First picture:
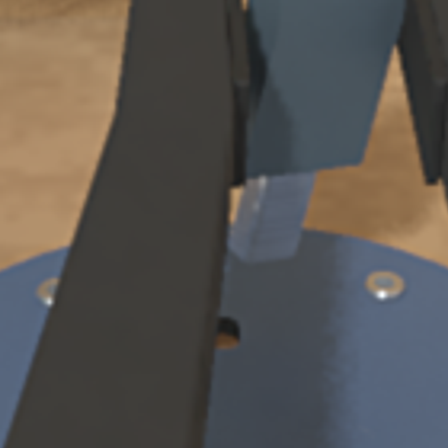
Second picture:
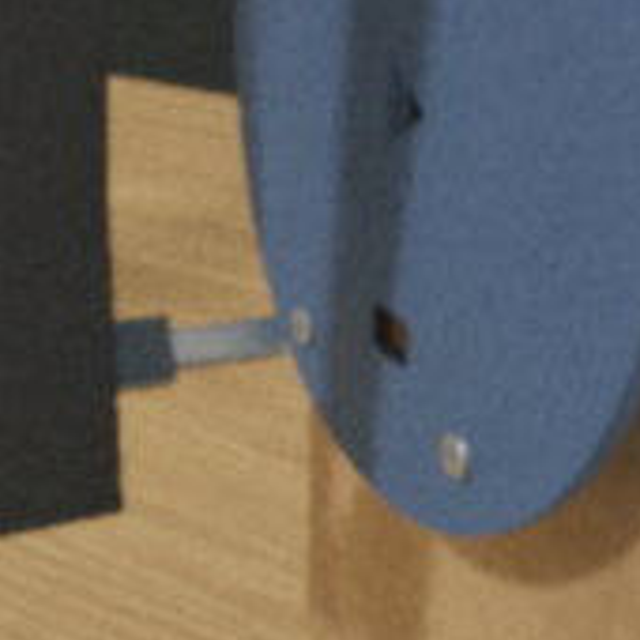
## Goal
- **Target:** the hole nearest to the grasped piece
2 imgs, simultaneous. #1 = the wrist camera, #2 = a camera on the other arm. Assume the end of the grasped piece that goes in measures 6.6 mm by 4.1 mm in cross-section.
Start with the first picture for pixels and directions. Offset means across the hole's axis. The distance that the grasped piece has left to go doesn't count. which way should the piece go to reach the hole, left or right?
left
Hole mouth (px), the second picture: (390, 335)
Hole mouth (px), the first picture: (202, 333)
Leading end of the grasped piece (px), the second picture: (278, 337)
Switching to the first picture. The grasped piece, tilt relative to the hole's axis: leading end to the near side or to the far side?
Near side
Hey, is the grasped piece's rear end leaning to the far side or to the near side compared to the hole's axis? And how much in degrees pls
Far side, 5 degrees
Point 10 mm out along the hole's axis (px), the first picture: (205, 252)
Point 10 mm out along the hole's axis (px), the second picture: (296, 350)
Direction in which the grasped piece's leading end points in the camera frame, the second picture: [0.97, -0.15, 0.21]
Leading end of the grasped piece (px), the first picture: (261, 249)
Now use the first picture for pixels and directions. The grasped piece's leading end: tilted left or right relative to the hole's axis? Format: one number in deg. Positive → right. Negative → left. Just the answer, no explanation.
-11
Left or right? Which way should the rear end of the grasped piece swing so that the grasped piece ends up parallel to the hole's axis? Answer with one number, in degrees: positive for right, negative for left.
-11
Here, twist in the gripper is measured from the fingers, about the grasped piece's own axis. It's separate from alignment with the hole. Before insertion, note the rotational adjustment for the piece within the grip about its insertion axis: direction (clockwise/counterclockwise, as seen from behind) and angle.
Clockwise, 28°
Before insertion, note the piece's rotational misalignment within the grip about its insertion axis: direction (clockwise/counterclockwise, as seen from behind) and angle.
Counterclockwise, 28°
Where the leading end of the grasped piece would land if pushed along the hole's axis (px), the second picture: (364, 324)
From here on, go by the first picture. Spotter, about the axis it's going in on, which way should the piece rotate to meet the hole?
Clockwise
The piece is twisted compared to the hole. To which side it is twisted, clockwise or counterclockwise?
Counterclockwise
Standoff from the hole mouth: 9.5 mm
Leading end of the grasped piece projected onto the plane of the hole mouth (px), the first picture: (257, 326)
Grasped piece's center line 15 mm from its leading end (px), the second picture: (125, 358)
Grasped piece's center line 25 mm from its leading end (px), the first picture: (319, 31)
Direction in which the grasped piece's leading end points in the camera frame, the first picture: [-0.25, 0.92, 0.29]
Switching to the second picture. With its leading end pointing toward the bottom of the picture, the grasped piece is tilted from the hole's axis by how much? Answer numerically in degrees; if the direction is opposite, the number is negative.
1
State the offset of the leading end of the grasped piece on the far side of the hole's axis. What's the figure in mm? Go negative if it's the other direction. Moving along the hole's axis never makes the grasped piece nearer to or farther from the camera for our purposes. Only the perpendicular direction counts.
5.5
